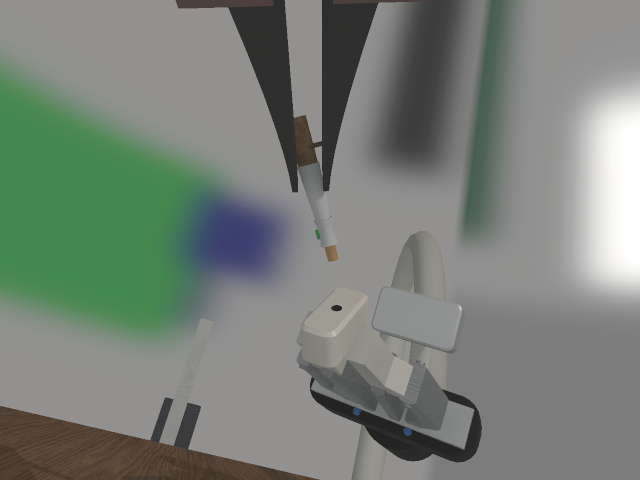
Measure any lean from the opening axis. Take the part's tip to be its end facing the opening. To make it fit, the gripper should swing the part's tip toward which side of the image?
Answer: Left
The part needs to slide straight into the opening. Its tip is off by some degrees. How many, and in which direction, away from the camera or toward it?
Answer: 11 degrees, toward the camera.
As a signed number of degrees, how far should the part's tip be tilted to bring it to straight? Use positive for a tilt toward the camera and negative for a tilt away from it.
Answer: -11°
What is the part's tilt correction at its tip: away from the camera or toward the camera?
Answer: The tip needs 11° away from the camera.
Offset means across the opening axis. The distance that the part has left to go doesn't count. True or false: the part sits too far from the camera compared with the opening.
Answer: True
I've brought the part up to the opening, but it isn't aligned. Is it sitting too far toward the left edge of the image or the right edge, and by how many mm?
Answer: The left edge, 1.0 mm
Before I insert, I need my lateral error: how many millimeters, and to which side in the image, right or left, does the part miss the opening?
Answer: 1.0 mm, left
